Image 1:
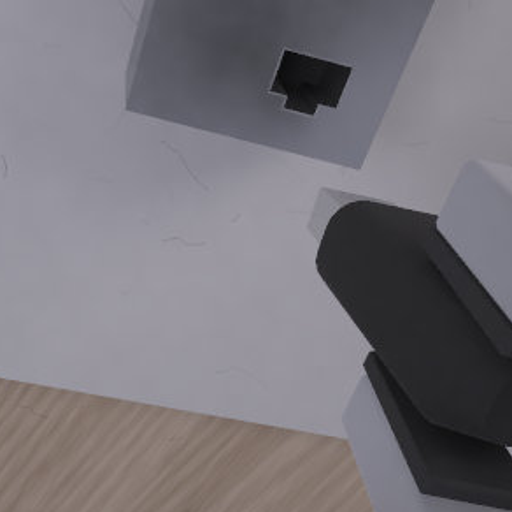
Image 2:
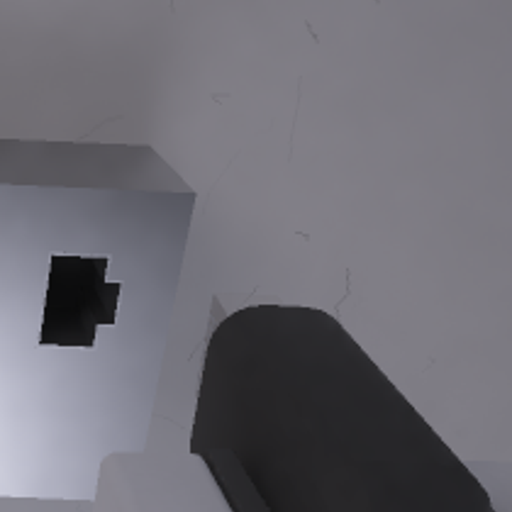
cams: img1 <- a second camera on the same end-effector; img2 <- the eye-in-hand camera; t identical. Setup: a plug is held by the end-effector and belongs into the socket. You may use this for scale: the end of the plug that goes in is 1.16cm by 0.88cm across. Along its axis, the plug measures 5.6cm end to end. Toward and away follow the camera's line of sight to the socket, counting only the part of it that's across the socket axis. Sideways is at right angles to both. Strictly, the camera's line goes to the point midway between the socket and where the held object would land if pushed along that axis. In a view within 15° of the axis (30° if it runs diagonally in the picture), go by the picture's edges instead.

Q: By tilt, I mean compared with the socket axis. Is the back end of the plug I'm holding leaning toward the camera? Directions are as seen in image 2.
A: Yes.
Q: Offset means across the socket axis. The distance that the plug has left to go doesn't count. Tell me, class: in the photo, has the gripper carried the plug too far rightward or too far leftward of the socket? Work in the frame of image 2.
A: It has carried it too far rightward.
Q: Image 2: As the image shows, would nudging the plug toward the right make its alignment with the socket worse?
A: Yes
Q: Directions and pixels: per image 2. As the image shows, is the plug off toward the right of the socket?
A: Yes
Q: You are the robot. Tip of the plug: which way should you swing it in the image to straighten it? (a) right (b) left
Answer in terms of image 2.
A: b
